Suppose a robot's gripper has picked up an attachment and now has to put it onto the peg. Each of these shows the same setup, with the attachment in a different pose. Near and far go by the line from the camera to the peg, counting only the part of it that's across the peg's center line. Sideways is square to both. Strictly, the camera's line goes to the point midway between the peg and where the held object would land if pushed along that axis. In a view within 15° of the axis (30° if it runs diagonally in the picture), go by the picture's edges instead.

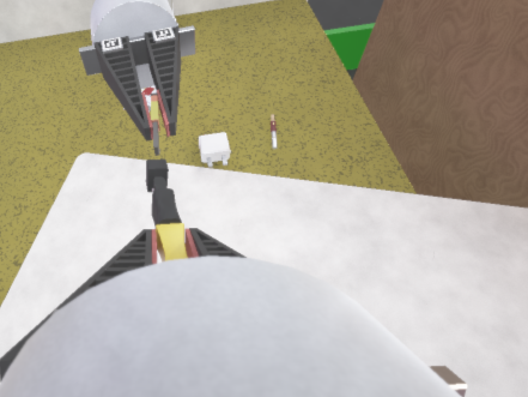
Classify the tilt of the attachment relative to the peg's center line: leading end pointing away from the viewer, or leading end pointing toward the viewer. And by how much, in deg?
away, 12 degrees
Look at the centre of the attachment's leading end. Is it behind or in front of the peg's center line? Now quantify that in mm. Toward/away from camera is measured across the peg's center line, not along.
behind, 4.6 mm
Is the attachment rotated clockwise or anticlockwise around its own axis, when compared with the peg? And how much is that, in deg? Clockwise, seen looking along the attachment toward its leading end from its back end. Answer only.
clockwise, 10 degrees
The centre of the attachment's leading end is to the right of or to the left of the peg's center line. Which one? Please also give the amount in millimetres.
left, 1.1 mm
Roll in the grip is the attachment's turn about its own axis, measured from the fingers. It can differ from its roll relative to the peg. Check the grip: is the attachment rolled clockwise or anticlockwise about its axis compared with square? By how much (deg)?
clockwise, 3 degrees

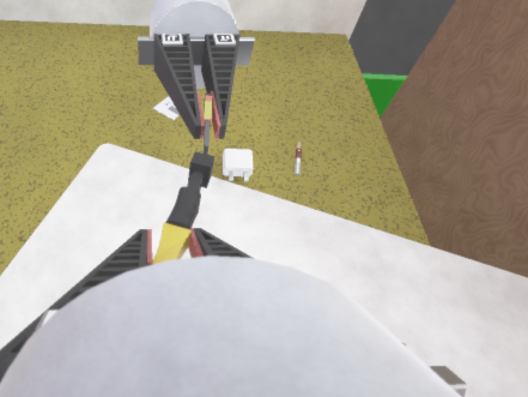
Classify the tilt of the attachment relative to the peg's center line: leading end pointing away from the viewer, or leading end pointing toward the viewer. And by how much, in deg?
away, 3 degrees
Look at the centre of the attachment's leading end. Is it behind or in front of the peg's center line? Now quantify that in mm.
in front, 0.3 mm
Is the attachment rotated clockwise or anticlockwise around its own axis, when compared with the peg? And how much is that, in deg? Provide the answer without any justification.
0 degrees
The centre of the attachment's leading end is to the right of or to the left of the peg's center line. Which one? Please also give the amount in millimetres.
left, 1.3 mm
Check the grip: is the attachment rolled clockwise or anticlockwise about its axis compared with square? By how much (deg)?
clockwise, 1 degree

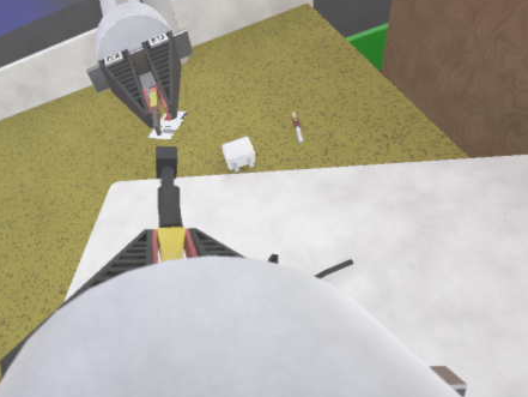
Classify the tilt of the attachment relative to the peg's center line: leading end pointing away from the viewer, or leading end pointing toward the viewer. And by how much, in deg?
toward, 8 degrees
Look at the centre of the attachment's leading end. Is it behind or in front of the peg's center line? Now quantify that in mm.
in front, 0.8 mm
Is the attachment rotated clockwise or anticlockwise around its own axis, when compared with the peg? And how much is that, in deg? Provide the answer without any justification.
clockwise, 19 degrees
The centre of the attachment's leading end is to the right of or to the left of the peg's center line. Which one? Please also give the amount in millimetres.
right, 3.9 mm
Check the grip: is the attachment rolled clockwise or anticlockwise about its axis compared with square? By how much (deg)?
0 degrees

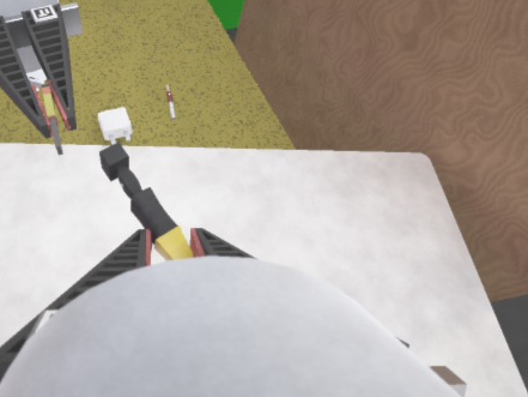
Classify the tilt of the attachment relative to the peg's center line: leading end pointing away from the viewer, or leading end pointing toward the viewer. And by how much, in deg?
toward, 7 degrees
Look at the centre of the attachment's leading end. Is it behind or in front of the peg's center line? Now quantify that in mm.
in front, 15.3 mm
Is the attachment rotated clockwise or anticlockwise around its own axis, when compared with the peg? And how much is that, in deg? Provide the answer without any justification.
0 degrees
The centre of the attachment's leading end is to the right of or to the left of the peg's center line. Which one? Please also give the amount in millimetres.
right, 27.2 mm
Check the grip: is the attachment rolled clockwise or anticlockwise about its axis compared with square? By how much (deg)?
clockwise, 5 degrees

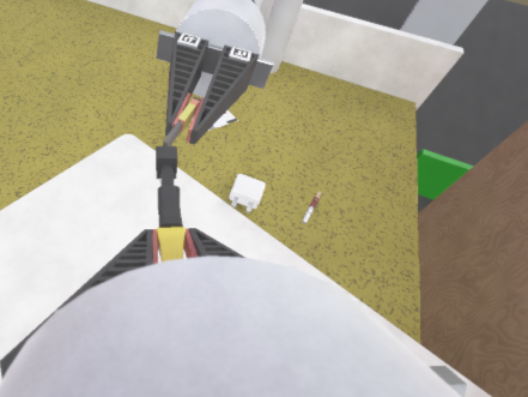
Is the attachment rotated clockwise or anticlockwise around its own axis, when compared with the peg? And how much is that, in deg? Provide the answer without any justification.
anticlockwise, 6 degrees
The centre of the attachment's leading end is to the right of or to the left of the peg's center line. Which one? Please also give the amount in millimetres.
right, 4.1 mm
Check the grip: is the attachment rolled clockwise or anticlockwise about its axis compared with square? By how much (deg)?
0 degrees

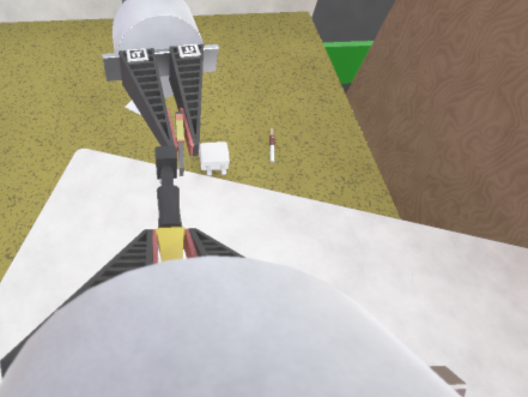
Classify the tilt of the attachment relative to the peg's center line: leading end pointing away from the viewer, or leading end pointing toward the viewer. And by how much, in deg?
away, 2 degrees
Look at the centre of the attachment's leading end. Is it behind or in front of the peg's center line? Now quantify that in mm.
in front, 19.5 mm
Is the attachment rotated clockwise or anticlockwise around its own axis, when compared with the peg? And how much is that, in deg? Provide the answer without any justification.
anticlockwise, 2 degrees
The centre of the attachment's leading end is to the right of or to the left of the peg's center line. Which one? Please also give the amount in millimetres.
left, 9.6 mm
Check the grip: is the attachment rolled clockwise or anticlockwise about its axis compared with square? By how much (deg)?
anticlockwise, 3 degrees

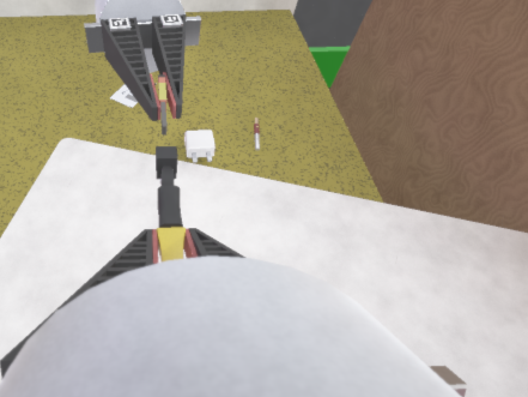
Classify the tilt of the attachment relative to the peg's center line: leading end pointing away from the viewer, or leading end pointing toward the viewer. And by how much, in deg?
0 degrees
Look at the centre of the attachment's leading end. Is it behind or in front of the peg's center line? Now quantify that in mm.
0.0 mm
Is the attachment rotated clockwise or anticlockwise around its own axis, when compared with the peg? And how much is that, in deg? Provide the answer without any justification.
0 degrees
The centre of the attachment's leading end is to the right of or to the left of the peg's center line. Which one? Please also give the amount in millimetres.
0.0 mm
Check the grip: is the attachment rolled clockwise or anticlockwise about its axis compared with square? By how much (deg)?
0 degrees
